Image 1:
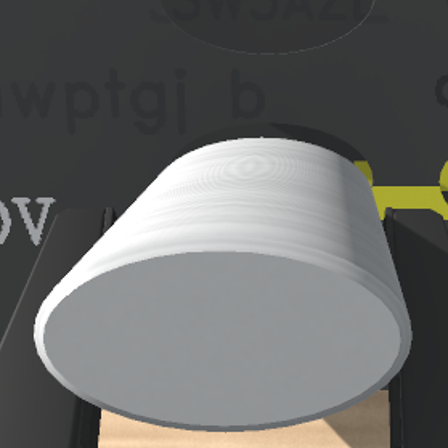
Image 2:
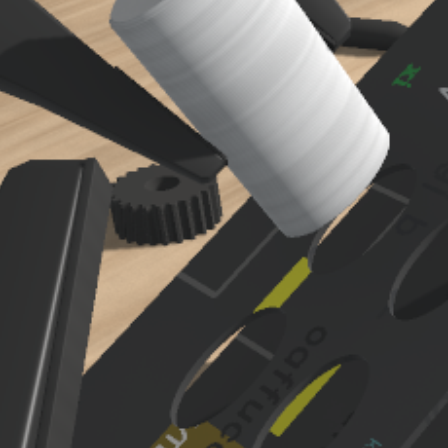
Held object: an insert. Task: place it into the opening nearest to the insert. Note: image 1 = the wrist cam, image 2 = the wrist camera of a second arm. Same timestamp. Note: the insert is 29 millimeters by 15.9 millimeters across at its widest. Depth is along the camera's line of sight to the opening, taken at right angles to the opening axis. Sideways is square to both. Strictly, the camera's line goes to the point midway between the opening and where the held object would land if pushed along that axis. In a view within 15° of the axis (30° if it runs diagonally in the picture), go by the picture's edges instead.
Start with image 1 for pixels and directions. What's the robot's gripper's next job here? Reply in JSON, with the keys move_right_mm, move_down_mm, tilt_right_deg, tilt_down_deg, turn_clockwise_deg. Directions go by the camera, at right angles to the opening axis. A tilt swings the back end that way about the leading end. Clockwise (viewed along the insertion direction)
{"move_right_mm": 0.3, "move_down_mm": -0.3, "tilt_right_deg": 0, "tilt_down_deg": 0, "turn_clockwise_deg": 0}
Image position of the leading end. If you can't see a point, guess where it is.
(263, 196)
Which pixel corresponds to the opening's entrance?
(268, 181)
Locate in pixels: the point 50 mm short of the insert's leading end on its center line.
(231, 308)
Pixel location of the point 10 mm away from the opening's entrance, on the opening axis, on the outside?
(265, 194)
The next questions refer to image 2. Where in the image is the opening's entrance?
(362, 218)
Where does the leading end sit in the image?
(338, 184)
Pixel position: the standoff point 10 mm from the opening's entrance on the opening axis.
(338, 186)
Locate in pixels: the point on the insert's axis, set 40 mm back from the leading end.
(228, 41)
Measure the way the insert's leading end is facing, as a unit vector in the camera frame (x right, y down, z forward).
[0.37, 0.61, 0.70]
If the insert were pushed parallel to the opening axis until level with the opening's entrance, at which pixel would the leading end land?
(362, 216)
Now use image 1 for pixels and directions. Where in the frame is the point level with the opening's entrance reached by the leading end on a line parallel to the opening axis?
(266, 183)
